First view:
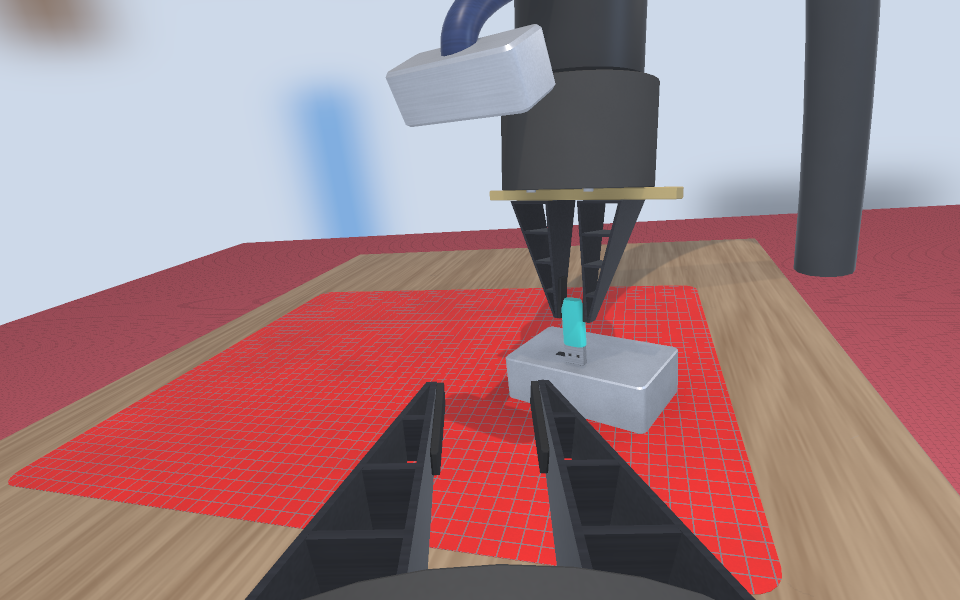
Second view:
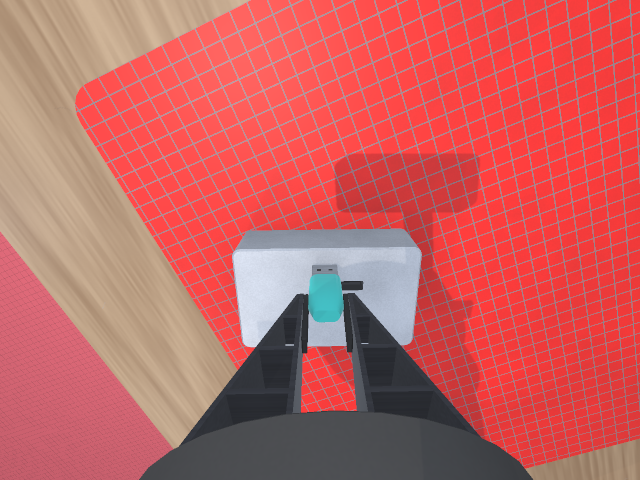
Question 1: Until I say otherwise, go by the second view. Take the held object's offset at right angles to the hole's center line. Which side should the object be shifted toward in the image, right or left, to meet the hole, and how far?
Right, 11.7 mm
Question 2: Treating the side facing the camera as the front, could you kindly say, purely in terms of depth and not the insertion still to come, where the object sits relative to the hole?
In front of it
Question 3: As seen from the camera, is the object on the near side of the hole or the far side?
near
